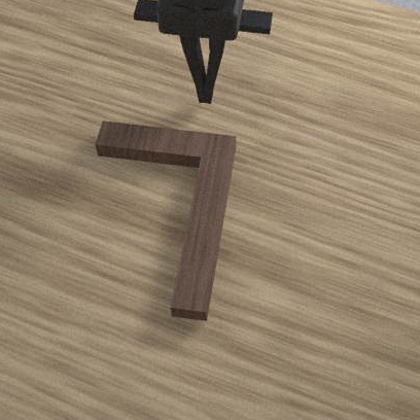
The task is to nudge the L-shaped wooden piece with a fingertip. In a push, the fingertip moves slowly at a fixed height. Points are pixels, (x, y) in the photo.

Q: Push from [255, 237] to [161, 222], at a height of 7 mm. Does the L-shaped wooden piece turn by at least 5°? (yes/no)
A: yes

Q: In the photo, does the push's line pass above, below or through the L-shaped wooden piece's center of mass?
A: Below it

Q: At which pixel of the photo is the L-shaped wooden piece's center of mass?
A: [186, 191]
